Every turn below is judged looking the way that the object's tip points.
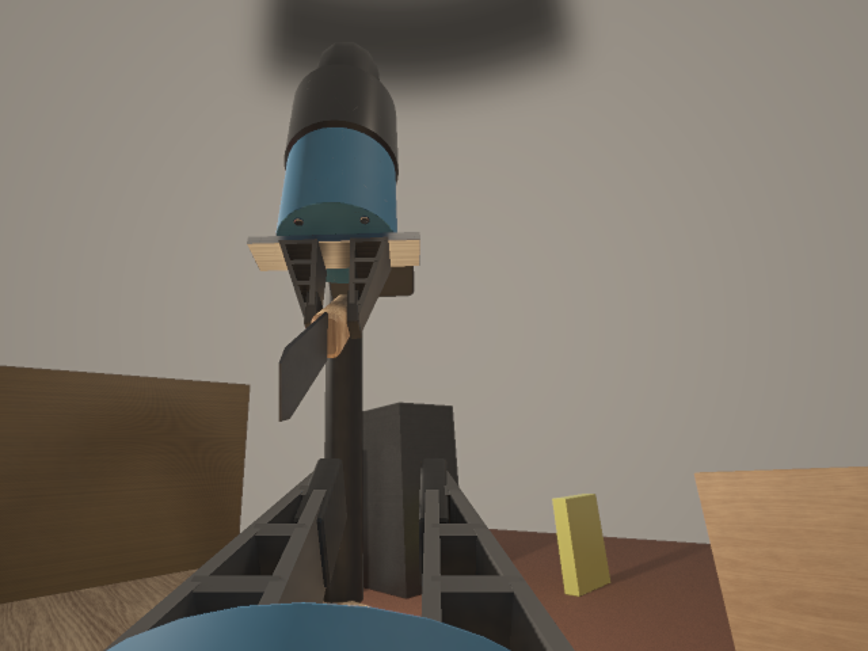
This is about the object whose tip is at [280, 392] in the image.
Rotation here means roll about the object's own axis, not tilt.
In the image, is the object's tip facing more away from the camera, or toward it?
toward
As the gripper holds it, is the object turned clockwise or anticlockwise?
anticlockwise
